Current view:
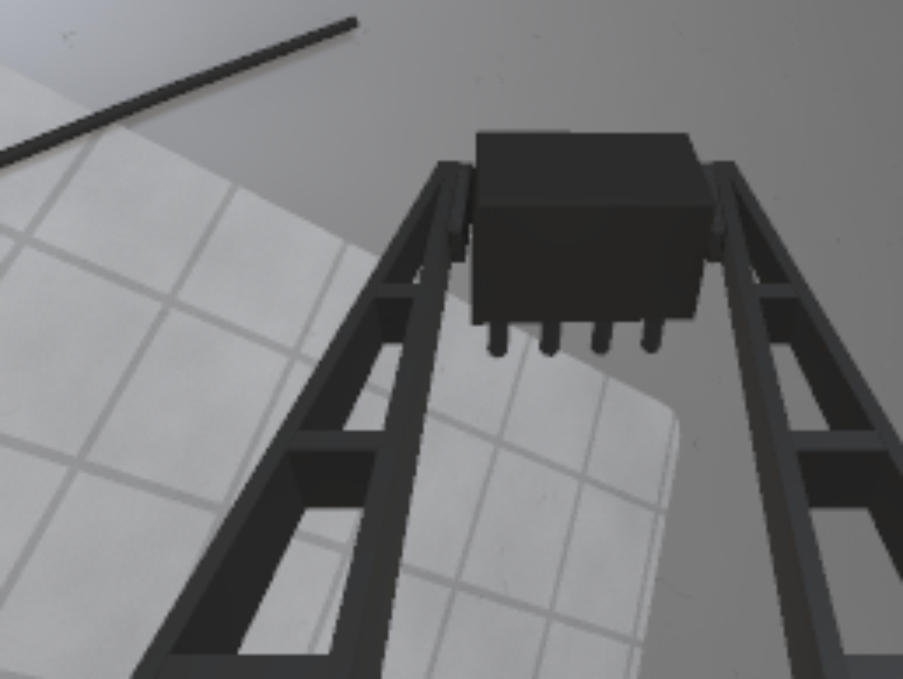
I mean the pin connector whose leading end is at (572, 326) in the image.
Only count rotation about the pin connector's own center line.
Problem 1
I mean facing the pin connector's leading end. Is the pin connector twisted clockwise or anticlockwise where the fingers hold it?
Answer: Clockwise
